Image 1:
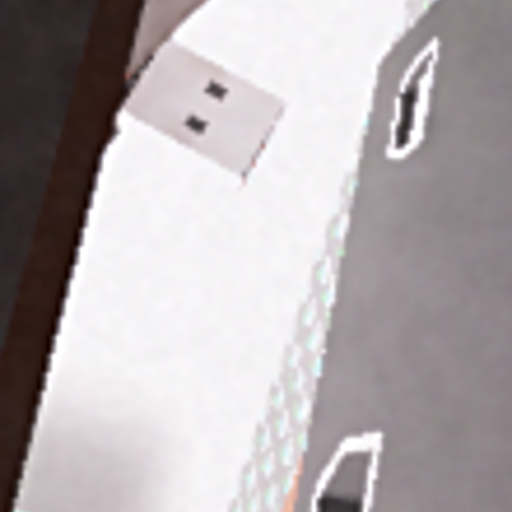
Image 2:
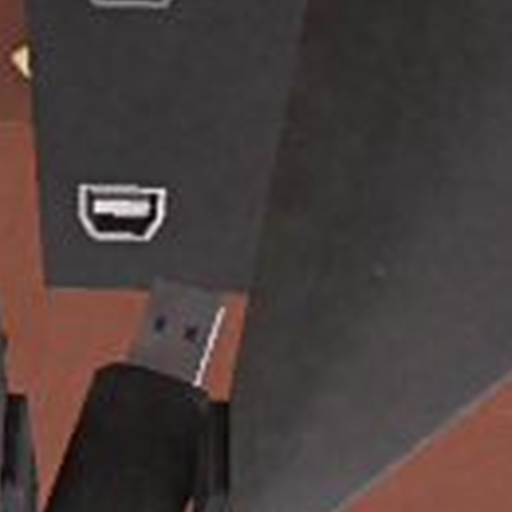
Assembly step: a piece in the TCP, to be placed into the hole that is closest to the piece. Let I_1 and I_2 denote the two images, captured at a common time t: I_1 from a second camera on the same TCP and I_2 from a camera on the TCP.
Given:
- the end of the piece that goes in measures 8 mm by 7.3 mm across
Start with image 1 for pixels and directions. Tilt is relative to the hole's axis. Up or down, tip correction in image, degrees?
Up 14°
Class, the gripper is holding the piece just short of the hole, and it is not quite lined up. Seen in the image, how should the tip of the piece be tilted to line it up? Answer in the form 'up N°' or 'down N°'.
up 14°
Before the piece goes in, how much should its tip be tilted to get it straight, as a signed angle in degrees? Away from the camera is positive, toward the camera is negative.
+11°
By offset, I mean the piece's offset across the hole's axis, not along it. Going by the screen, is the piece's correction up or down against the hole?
The correction is up on the screen.
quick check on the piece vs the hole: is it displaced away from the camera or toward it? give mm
toward the camera, 2.9 mm
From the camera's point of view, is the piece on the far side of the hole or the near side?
The near side
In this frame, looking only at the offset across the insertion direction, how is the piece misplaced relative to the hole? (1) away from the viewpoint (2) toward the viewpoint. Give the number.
2
